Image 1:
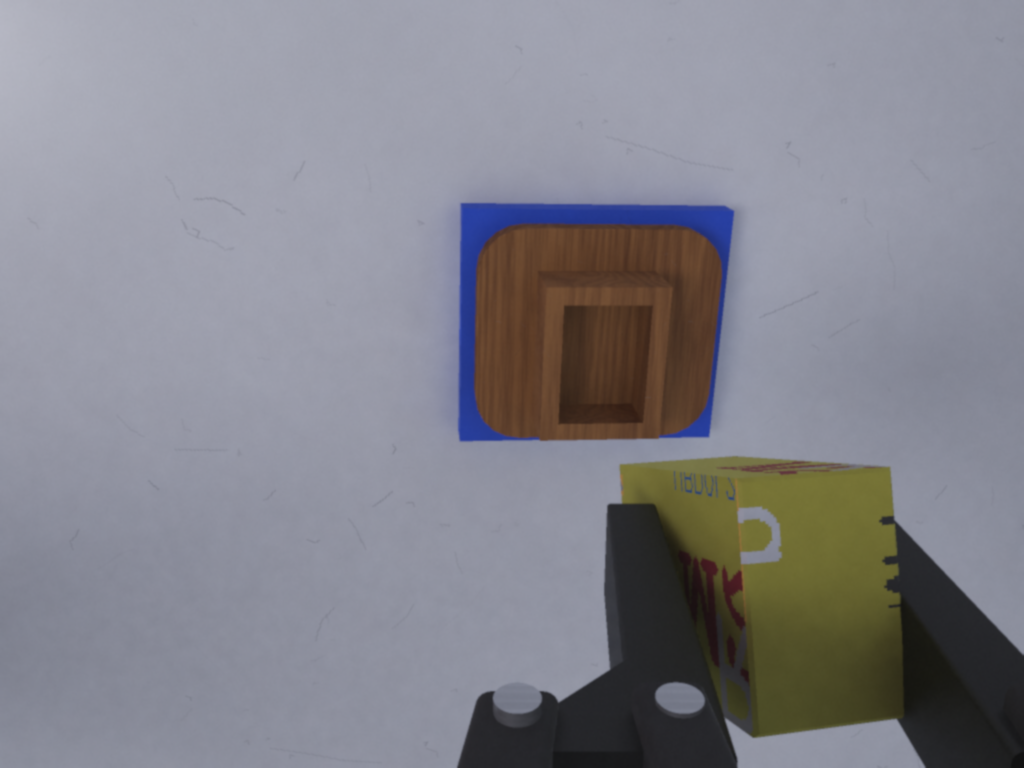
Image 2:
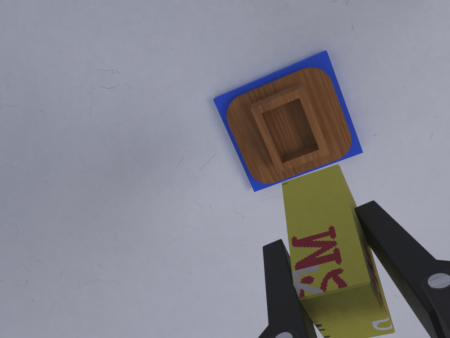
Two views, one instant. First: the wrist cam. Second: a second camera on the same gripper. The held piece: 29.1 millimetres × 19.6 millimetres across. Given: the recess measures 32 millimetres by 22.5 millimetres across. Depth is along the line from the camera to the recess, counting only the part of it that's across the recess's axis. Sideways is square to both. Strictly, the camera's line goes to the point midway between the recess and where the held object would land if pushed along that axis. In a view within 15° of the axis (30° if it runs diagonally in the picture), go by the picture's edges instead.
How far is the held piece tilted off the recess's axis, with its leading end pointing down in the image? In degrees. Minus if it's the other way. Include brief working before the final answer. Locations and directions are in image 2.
Leading end at x=323, y=199
30 mm back along its center line: x=338, y=274
If it were straight, that would be at x=335, y=242
The difference has a component of 35.9 px down in the image
At about 3.02 px/mm, that's 35.9 / 3.02 = 11.9 mm
Its rear end leans asin(11.9 / 30) = 23° that way, so its leading end points up in the image
=> -23
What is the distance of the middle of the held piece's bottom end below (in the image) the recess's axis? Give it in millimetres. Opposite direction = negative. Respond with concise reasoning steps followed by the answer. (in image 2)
Leading end at x=323, y=199, recess at x=290, y=131
Gap along the axis ≈ 95.4 mm
Pushed straight in, it lands at x=303, y=131
Its miss has a component of 0.5 px up in the image
Scale that way ≈ 1.72 px/mm
Offset = 0.5 / 1.72 = 0.3 mm
=> -0.3
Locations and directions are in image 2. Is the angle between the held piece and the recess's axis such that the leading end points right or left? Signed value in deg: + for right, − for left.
-5
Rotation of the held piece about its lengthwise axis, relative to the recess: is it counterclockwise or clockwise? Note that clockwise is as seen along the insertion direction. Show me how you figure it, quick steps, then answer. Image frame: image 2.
Across its leading end, its midline runs from x=297, y=207 to x=349, y=191
Matched to the recess, that would run from x=297, y=206 to x=349, y=192
So it's rolled about 2° counterclockwise
=> counterclockwise
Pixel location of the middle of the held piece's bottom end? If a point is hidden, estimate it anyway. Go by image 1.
x=682, y=551
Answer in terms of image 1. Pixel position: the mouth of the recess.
x=604, y=365
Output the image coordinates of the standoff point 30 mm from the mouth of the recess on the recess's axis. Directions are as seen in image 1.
x=631, y=410
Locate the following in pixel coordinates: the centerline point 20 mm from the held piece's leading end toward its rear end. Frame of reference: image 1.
x=736, y=569
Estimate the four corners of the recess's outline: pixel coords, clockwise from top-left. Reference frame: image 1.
x=564, y=305, x=652, y=305, x=643, y=423, x=558, y=424
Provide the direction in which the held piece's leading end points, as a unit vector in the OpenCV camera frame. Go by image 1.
[-0.19, 0.06, 0.98]
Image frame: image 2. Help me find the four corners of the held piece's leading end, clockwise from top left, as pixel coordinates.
x=283, y=182, x=337, y=164, x=359, y=215, x=310, y=229
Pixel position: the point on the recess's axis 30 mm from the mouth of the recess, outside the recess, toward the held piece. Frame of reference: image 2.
x=293, y=146
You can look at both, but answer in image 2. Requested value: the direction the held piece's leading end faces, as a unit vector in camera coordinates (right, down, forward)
[0.02, -0.67, 0.74]
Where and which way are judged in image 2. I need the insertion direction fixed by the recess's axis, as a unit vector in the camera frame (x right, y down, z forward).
[0.11, -0.32, 0.94]
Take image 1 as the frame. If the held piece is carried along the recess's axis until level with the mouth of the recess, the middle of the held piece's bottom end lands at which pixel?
x=579, y=355
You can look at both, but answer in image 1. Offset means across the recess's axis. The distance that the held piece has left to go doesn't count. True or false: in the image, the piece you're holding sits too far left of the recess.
True
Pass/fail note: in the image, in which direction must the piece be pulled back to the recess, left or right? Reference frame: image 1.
Right
